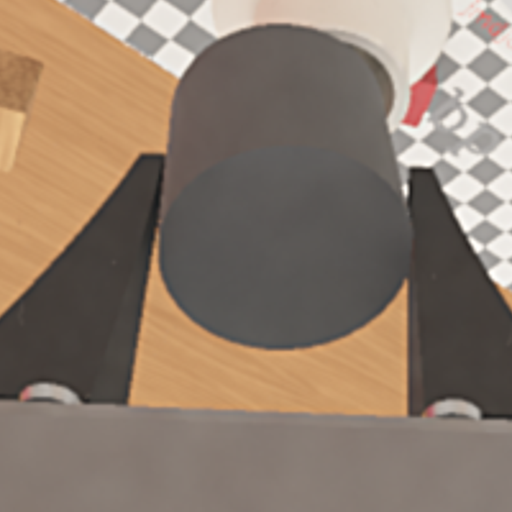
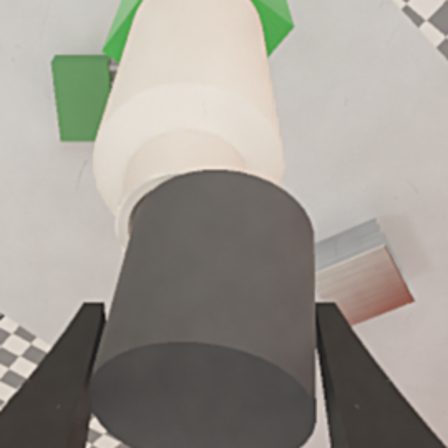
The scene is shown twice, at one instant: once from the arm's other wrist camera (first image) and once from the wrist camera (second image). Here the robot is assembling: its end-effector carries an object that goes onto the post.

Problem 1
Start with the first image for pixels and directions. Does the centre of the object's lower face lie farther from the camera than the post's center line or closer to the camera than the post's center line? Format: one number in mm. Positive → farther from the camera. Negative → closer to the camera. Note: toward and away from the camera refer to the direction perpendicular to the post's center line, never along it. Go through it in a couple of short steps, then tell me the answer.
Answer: The first image: leading end at (278, 119), post at (327, 95)
The second image: leading end at (223, 236), post at (184, 230)
Let g be the gap along the axis, d the offset away from the first image's camera, and s the offset to the right in the first image
s ≈ -6.5 mm
In the first image it looks 3.8 mm out along the axis: 0.62 g + 0.78 d + 0.03 s = 3.8
In the second image it looks 0.7 mm out along the axis: 0.59 g - 0.81 d + 0.02 s = 0.7
Solving: g = 4.0 mm, d = 1.9 mm
Final answer: 1.9
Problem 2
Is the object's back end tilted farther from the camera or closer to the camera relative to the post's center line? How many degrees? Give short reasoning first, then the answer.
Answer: Leading end at (278, 119)
30 mm back along its center line: (287, 248)
If it were straight, that would be at (260, 280)
The difference has a component of 30.1 px closer to the camera
At about 5.74 px/mm, that's 30.1 / 5.74 = 5.2 mm
Its back end leans asin(5.2 / 30) = 10° that way, so its leading end points farther from the camera
Final answer: Closer, 10 degrees
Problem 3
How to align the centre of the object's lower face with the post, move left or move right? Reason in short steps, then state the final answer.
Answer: Leading end at (278, 119), post at (327, 95)
Gap along the axis ≈ 3.9 mm
Pushed straight on, it lands at (280, 101)
Its miss has a component of 45.9 px left
Scale that way ≈ 7.09 px/mm
Offset = 45.9 / 7.09 = 6.5 mm
Final answer: Right
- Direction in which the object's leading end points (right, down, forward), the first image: [-0.11, -0.55, 0.83]
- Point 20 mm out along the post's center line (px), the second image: (179, 311)
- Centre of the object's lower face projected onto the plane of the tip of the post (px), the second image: (223, 222)
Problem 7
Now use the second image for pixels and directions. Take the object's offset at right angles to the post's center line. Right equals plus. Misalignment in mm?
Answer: 6.5 mm
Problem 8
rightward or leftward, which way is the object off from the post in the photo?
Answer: rightward
